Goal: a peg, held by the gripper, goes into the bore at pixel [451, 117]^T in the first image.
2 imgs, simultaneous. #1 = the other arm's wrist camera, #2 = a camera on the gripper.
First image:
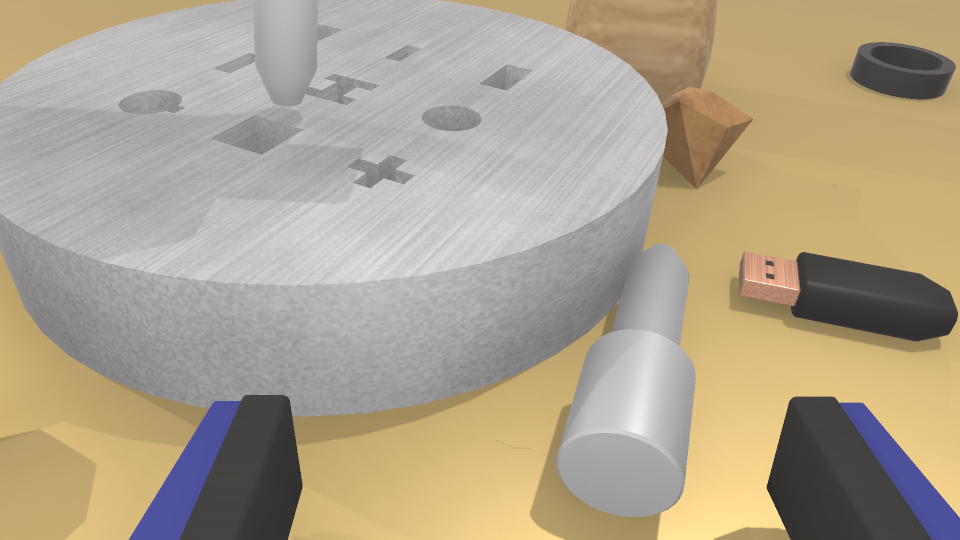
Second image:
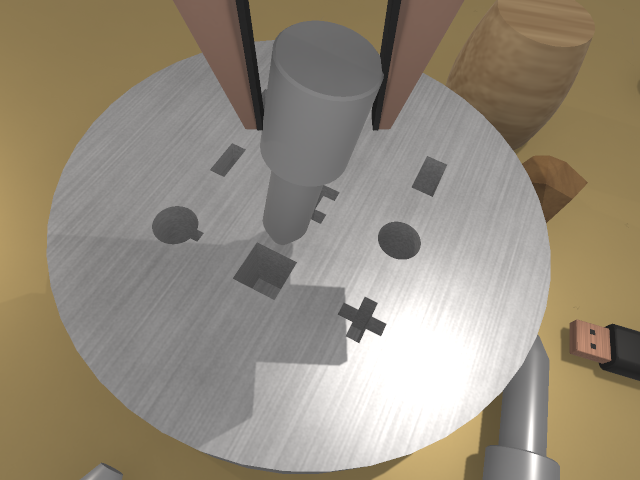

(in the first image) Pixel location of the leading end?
(286, 99)
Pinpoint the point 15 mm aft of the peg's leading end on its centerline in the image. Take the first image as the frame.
(286, 33)
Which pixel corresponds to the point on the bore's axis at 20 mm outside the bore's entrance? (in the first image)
(453, 31)
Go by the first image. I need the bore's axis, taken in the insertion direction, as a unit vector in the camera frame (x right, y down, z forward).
[-0.04, 0.80, 0.59]
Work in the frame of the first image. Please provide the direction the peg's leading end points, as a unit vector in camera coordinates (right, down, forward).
[-0.15, 0.79, 0.59]
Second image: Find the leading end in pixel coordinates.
(282, 235)
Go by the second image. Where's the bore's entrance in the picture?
(399, 240)
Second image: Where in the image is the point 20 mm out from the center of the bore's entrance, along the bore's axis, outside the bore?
(418, 204)
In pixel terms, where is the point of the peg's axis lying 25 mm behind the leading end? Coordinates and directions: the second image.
(295, 186)
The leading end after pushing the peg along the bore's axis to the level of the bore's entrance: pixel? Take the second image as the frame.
(281, 241)
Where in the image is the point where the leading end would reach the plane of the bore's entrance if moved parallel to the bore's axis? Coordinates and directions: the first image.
(288, 115)
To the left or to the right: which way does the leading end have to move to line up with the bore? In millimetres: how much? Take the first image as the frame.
37 mm right
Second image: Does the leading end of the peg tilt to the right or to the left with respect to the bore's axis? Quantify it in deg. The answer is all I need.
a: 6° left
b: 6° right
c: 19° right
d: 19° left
a
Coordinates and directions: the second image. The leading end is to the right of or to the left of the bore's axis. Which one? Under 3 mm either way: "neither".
left
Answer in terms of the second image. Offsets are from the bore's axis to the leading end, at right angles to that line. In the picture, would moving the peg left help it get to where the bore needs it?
No
